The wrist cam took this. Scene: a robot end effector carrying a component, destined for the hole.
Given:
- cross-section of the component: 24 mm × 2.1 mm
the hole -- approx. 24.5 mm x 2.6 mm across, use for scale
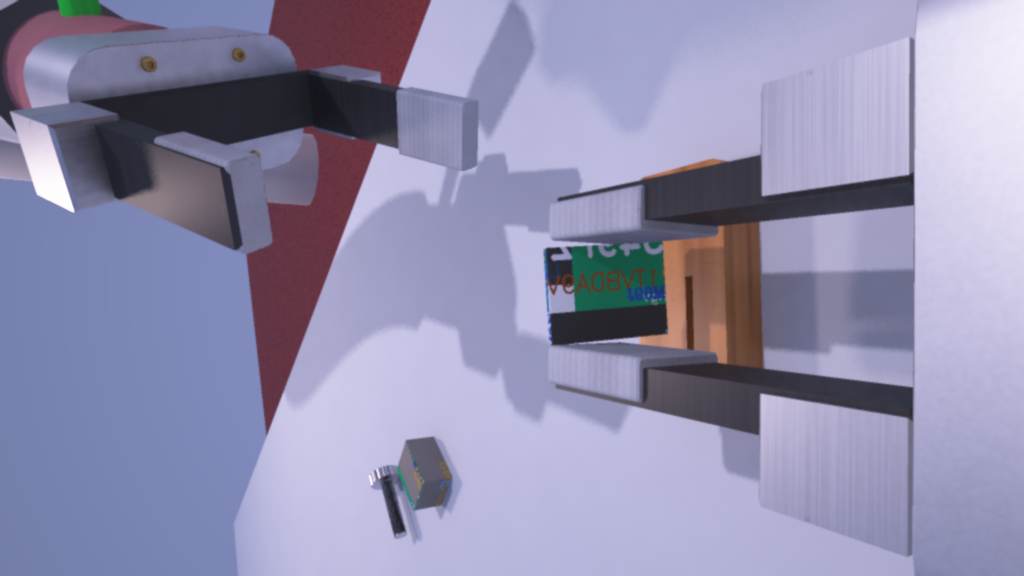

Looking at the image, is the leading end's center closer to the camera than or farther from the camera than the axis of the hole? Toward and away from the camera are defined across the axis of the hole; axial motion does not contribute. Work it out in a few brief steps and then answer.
Leading end at [663, 287], hole at [689, 320]
Gap along the axis ≈ 15.6 mm
Pushed straight in, it lands at [704, 288]
Its miss has a component of 15.4 px closer to the camera
Scale that way ≈ 2.83 px/mm
Offset = 15.4 / 2.83 = 5.4 mm
So: Closer
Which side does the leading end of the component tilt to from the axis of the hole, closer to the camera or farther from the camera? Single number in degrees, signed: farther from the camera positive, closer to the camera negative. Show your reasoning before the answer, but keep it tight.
If it were straight, the component would be seen about 44° from end-on
It's seen about 60° from end-on
Its rear end leans 60 - 44 = 16° farther from the camera, so its leading end points closer to the camera
So: -16
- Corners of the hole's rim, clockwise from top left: [685, 276], [692, 276], [694, 364], [687, 363]
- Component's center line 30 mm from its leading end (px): [555, 296]
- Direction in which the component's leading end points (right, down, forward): [0.96, -0.07, 0.27]
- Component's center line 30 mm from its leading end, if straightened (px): [571, 286]
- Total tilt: 17°
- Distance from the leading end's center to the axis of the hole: 10.3 mm
